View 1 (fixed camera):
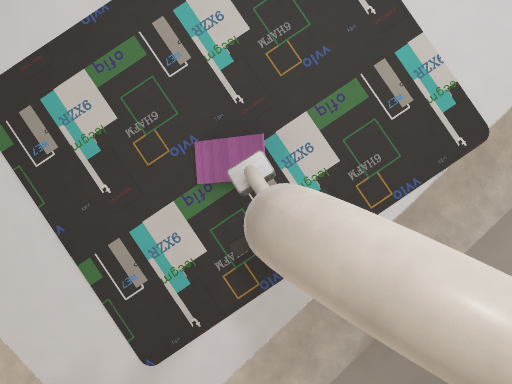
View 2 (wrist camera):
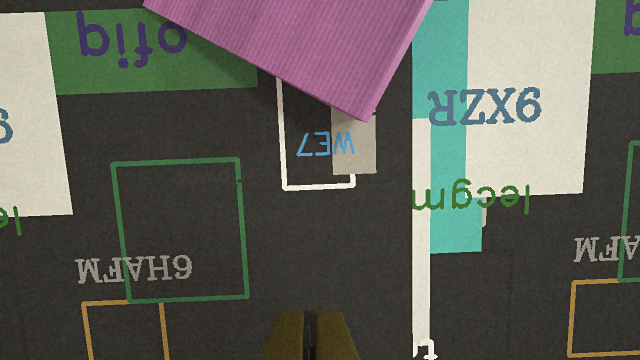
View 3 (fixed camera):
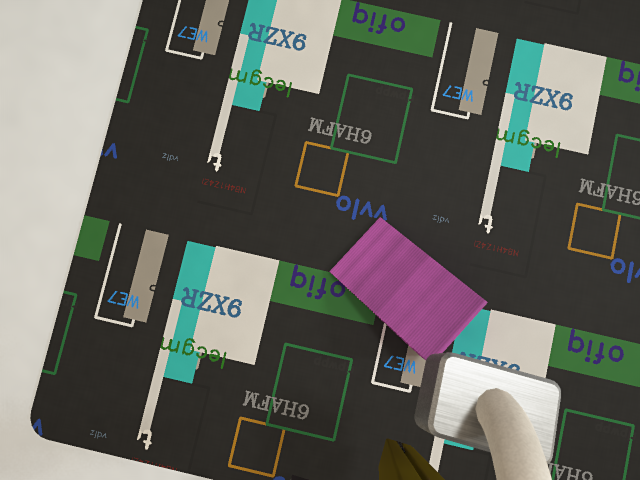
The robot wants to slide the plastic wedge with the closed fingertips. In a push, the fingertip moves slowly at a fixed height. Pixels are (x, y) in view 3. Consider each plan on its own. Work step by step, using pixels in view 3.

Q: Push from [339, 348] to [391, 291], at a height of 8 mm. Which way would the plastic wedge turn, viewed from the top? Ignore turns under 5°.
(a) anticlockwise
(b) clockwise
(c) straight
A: Center of mass: [415, 298]
Looking along the push, its line passes 15 mm left of the center of mass.
Pushing on the left turns it clockwise.
Answer: b

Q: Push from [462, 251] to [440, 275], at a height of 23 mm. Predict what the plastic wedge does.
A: Center of mass: [415, 298]
The line of the push goes through the center of mass.
That leaves almost no lever to turn it.
Answer: It slides along with almost no turn.
